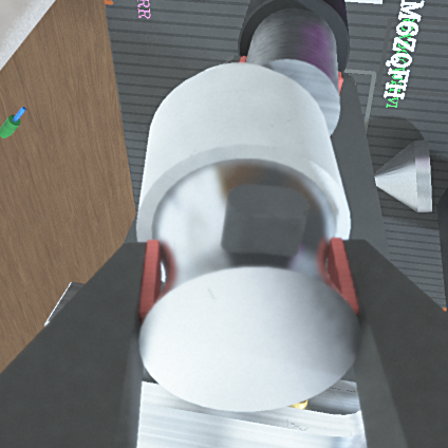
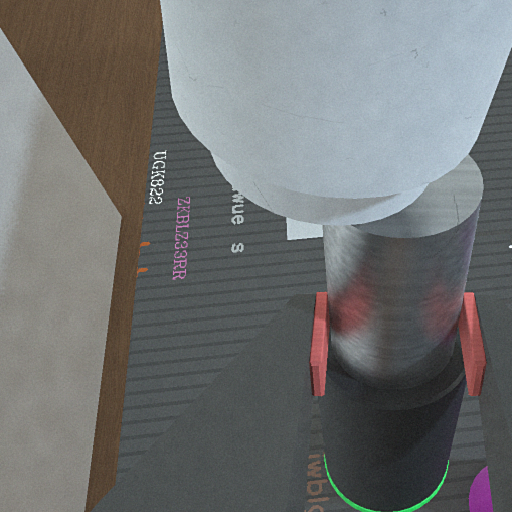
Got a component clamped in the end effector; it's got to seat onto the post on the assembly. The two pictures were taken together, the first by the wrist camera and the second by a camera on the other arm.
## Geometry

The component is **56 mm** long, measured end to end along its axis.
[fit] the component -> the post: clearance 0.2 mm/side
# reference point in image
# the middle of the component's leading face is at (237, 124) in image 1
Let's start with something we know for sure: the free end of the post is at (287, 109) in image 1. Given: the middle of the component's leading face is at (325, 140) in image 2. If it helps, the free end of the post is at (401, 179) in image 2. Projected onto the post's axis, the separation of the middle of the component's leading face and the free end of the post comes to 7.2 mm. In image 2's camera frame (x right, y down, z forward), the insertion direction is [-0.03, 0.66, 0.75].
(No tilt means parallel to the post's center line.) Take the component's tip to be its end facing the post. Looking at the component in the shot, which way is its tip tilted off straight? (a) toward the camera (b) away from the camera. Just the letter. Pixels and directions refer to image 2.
b
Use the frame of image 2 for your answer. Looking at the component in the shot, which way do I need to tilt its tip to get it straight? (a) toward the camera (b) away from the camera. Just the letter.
a
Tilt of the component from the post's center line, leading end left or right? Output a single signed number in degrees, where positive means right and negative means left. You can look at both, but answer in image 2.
-8.5
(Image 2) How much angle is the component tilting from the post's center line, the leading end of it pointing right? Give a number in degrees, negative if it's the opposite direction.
-8.5
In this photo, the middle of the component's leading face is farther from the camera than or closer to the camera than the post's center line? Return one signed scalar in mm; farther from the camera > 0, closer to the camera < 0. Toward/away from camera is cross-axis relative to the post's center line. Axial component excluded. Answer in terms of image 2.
-1.5
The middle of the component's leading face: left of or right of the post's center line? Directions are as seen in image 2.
Left
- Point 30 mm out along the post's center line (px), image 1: (279, 184)
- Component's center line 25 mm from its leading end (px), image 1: (241, 202)
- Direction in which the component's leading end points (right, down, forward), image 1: [-0.03, -0.62, 0.78]
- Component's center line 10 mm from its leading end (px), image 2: (334, 70)
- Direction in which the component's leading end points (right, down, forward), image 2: [-0.18, 0.59, 0.79]
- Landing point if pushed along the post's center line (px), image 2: (328, 186)
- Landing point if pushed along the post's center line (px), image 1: (240, 109)
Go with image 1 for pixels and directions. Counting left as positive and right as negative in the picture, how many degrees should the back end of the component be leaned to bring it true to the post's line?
8.6°
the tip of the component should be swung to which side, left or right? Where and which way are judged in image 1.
right
